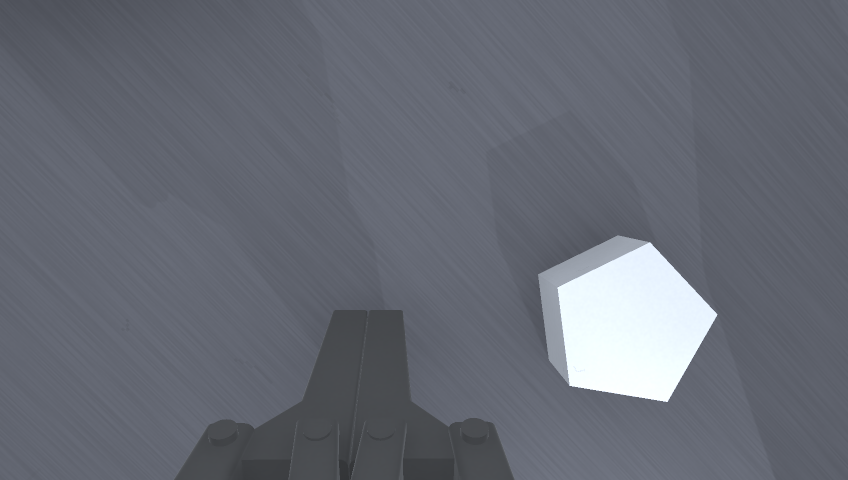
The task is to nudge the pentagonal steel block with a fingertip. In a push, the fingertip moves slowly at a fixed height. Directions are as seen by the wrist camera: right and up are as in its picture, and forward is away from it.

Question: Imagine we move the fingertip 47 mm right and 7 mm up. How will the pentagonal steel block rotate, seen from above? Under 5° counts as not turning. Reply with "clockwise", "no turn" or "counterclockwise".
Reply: no turn

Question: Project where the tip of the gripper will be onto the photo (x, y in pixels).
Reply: [570, 319]

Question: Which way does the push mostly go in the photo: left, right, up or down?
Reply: right
